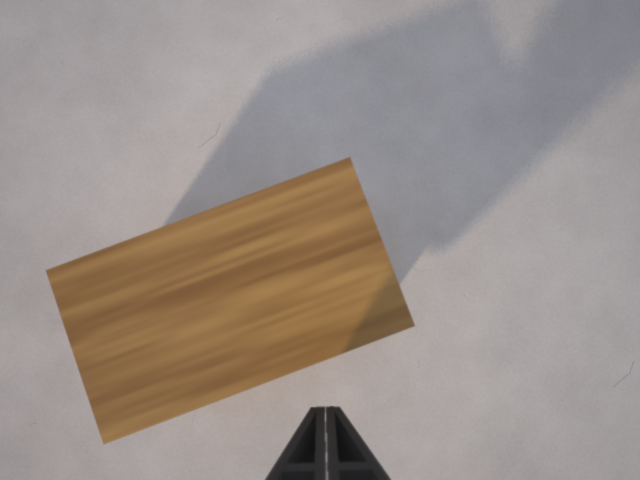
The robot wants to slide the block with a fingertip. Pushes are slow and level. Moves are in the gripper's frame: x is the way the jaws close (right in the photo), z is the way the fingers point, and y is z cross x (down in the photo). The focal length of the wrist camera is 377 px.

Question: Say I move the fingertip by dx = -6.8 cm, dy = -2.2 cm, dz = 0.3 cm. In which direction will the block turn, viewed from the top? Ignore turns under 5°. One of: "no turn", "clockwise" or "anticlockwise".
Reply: clockwise

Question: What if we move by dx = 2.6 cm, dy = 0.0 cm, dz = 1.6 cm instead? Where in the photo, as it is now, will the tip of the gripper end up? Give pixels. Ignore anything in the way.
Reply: (407, 395)

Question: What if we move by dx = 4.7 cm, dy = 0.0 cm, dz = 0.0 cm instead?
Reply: (493, 423)

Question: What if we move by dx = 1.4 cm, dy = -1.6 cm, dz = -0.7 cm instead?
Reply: (378, 382)

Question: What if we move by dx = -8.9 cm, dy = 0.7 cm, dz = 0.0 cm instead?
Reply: (6, 459)

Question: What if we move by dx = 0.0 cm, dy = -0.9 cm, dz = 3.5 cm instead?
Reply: (323, 348)
